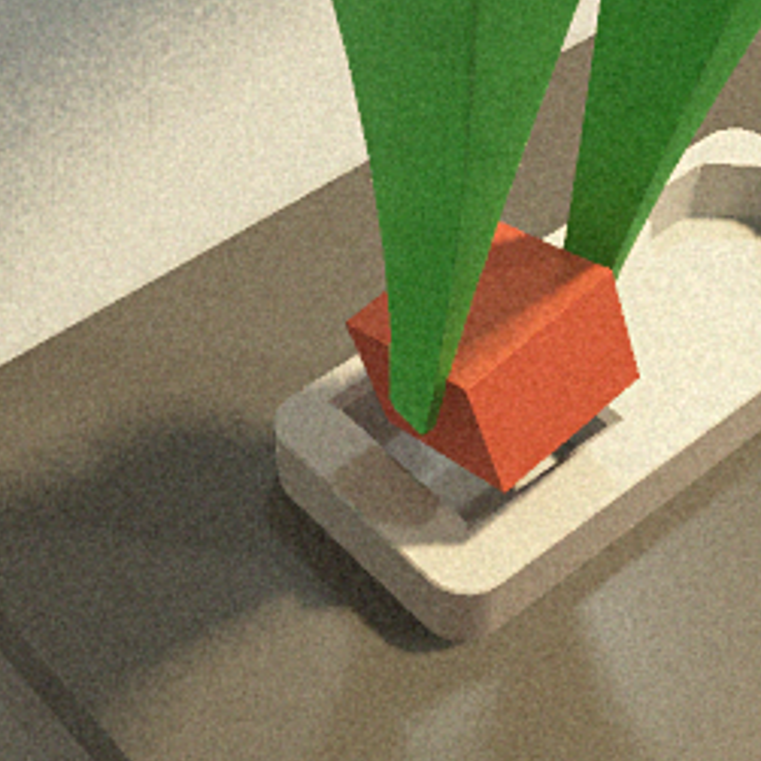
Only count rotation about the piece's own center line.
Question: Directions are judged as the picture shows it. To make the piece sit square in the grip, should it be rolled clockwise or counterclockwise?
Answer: Counterclockwise
